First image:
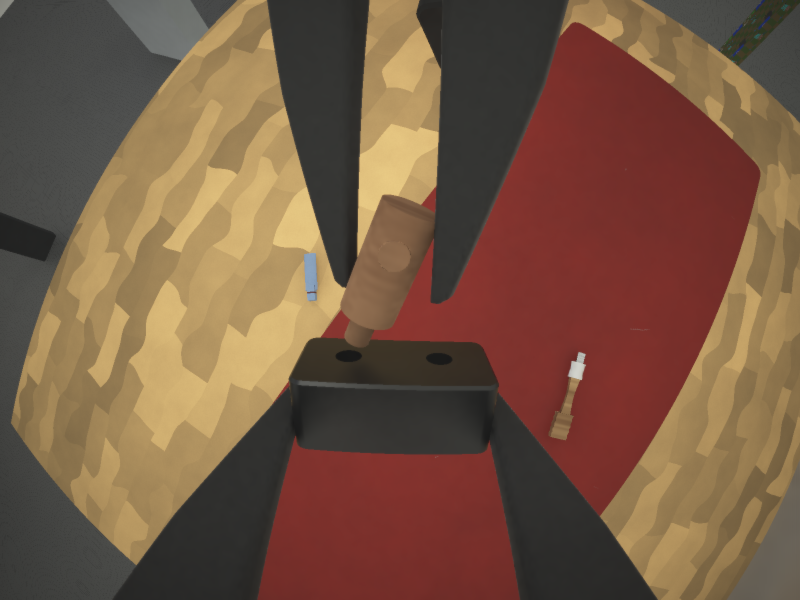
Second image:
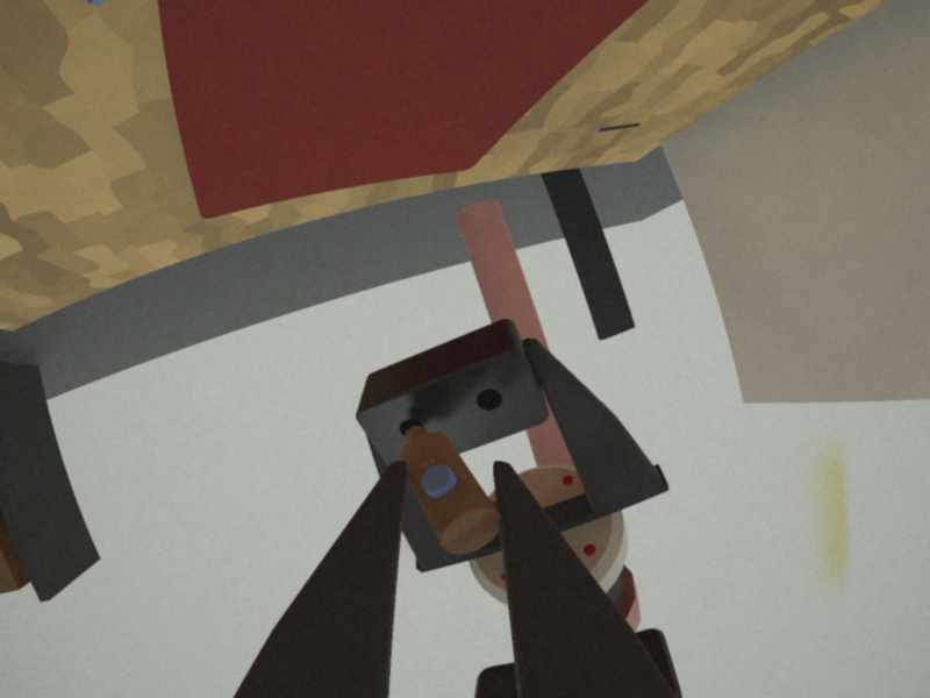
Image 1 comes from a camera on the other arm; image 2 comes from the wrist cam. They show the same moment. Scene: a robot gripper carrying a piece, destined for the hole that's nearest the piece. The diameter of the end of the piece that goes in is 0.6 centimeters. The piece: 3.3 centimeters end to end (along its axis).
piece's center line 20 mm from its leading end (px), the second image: [446, 488]
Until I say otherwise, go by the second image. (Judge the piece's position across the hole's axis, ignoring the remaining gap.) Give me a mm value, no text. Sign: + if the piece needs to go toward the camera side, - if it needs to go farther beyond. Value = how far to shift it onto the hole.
-1.4
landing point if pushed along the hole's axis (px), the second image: [416, 425]
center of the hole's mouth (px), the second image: [411, 429]
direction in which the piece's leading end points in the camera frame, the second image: [-0.42, -0.41, 0.81]
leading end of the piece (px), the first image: [356, 339]
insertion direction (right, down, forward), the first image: [-0.04, 0.95, 0.31]
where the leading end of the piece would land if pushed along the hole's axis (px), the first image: [356, 355]
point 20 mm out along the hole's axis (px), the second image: [405, 483]
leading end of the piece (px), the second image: [415, 435]
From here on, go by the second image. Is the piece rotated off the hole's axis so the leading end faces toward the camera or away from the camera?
away
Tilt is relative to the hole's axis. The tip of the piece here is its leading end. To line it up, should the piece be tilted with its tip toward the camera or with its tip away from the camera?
Tilt it 3.7° with its tip toward the camera.
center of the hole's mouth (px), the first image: [348, 355]
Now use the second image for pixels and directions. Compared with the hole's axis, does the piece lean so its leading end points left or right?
left
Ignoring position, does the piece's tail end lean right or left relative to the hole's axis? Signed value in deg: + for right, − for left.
21.7
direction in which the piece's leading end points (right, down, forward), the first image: [-0.38, 0.83, 0.41]
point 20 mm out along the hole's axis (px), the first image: [347, 273]
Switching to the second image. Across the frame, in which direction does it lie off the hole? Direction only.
right
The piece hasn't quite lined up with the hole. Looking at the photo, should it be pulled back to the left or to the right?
It should be pulled back to the left.
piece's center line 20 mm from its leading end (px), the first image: [387, 265]
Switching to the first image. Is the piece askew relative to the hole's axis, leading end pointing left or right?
left
